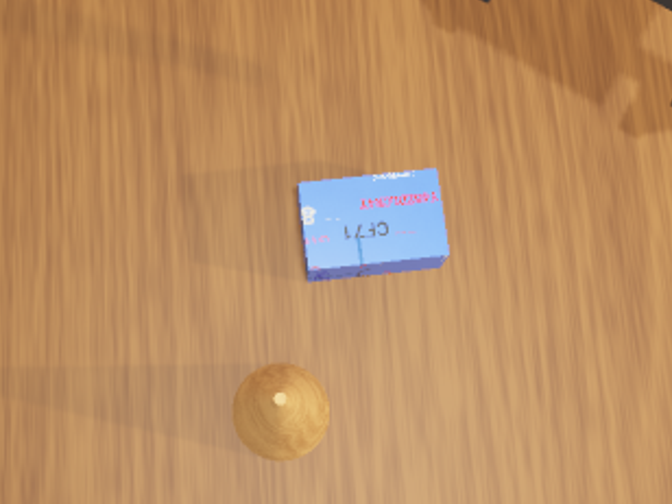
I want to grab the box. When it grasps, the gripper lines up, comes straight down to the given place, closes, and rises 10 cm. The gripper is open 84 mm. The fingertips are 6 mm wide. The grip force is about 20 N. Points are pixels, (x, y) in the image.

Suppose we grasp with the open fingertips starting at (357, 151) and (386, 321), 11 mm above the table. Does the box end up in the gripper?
Yes.
